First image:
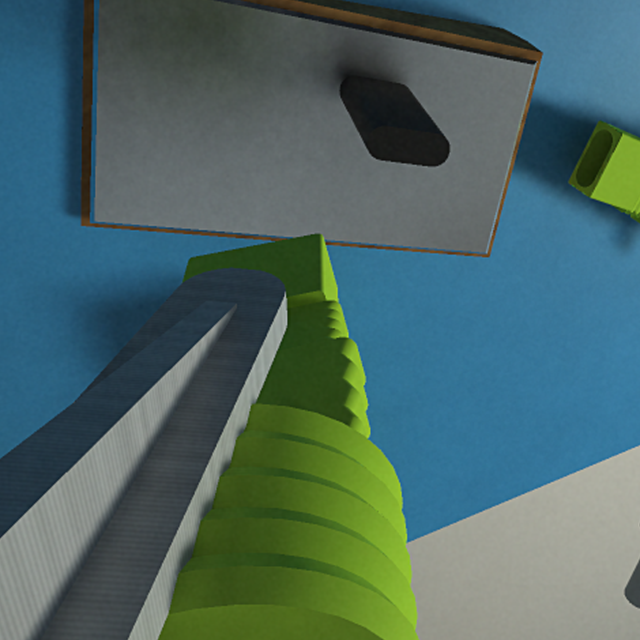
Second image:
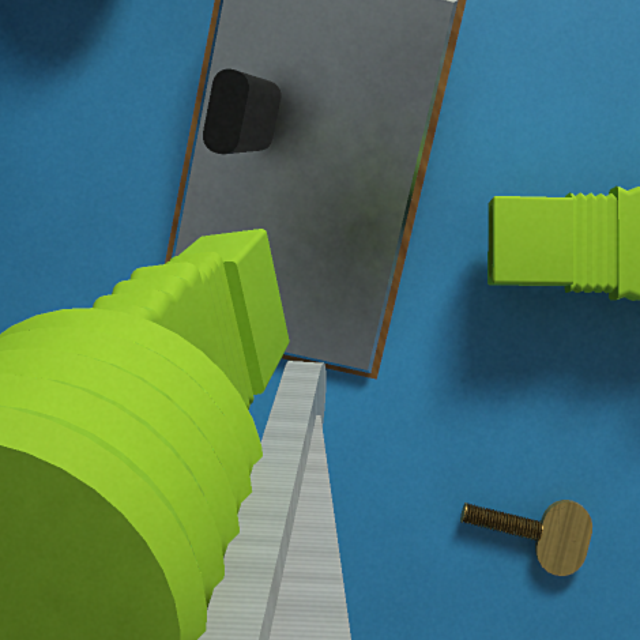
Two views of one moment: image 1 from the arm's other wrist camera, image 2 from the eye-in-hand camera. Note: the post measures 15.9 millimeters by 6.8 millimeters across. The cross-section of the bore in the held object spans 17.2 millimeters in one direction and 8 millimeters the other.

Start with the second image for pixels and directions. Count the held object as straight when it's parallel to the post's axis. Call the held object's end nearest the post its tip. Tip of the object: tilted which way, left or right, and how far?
2° to the right
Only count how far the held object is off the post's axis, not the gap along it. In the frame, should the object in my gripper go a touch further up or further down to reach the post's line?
up
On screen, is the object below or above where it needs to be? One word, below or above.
below
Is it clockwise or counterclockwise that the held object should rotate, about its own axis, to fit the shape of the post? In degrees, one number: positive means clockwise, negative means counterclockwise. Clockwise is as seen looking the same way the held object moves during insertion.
21
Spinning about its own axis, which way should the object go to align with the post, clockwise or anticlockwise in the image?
It should go clockwise.
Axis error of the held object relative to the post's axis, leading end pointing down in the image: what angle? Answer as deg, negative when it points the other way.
-7
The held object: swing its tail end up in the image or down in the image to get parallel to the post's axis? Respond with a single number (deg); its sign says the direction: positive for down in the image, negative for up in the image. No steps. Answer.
-7
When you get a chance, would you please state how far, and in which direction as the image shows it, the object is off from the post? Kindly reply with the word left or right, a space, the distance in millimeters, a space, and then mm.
right 8.2 mm
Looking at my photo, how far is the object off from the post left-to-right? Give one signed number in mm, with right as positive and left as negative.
+8.2 mm
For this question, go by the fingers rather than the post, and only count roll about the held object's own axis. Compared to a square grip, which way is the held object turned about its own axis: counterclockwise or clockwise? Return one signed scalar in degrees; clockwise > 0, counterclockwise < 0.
-12
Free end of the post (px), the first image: (409, 146)
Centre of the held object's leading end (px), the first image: (265, 274)
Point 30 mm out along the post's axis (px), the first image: (452, 214)
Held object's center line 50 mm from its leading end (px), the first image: (241, 501)
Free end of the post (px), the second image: (225, 111)
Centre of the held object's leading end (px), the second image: (245, 291)
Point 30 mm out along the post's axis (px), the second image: (174, 106)
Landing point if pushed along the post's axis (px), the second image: (276, 265)
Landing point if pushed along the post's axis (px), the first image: (252, 205)
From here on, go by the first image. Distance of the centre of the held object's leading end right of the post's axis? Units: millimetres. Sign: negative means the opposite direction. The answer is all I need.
-30.3
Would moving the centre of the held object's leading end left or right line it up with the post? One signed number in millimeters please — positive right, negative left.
30.3
